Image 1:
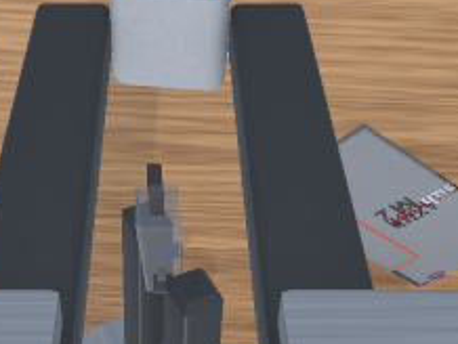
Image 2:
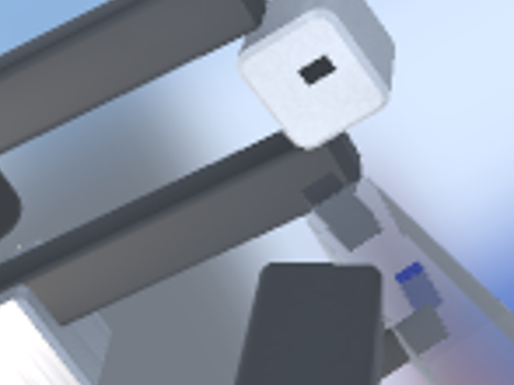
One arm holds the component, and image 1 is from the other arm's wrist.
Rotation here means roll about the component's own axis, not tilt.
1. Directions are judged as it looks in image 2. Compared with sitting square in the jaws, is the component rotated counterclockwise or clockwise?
Counterclockwise
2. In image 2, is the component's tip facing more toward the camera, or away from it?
Away
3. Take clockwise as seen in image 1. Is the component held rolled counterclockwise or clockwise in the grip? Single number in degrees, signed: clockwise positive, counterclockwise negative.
28
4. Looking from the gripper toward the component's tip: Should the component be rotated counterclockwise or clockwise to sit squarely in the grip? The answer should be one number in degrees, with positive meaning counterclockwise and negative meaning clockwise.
-28
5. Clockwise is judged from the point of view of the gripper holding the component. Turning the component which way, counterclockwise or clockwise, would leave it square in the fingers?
Clockwise
